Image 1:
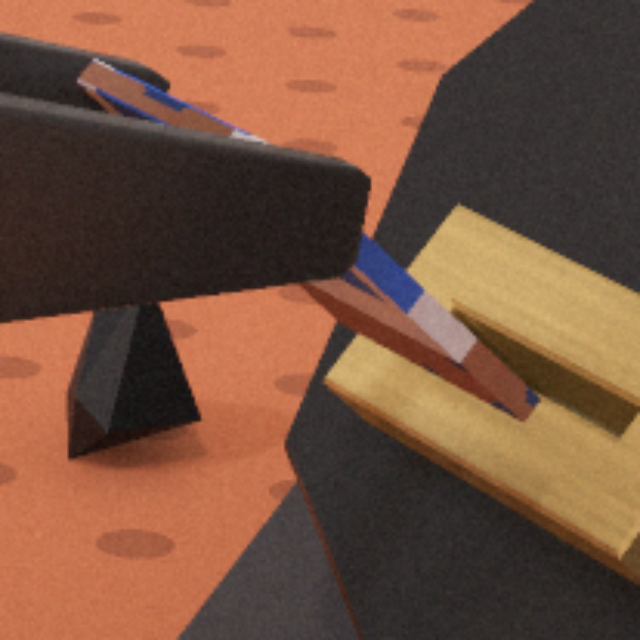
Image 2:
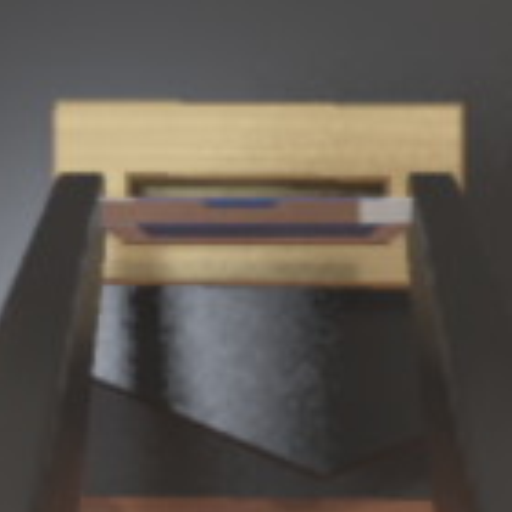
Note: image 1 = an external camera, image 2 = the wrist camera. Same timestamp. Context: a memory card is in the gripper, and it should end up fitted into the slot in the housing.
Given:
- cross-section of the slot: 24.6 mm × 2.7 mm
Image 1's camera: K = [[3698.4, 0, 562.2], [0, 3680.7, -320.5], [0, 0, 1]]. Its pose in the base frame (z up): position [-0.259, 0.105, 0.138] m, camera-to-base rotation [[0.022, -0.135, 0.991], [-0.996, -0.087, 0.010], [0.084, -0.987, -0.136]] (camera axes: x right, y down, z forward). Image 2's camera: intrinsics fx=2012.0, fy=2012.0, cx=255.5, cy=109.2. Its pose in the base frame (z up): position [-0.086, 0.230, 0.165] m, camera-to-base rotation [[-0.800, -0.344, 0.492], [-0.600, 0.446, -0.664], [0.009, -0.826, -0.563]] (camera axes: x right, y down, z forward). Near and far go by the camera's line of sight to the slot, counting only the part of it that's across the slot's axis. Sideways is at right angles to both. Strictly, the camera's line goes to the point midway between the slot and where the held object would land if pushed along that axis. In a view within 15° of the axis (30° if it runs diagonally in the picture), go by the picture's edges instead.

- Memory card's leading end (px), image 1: [439, 361]
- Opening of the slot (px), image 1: [530, 367]
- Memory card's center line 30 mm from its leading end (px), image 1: [186, 126]
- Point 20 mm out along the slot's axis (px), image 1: [371, 216]
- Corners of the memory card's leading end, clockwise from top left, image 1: [359, 303], [542, 400], [525, 424], [342, 325]
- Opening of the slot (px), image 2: [257, 192]
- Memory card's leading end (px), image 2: [256, 233]
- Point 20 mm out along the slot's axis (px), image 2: [257, 175]
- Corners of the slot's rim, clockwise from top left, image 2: [129, 177], [386, 180], [386, 208], [128, 205]
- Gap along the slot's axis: 7 mm
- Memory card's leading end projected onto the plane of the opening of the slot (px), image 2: [256, 237]
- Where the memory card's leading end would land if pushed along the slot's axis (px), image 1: [495, 413]

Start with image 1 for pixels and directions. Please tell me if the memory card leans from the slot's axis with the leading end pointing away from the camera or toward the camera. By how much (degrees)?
0 degrees

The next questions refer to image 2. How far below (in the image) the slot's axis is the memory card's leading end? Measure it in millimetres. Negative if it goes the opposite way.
4

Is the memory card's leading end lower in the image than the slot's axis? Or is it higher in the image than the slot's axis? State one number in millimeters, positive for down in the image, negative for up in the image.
4
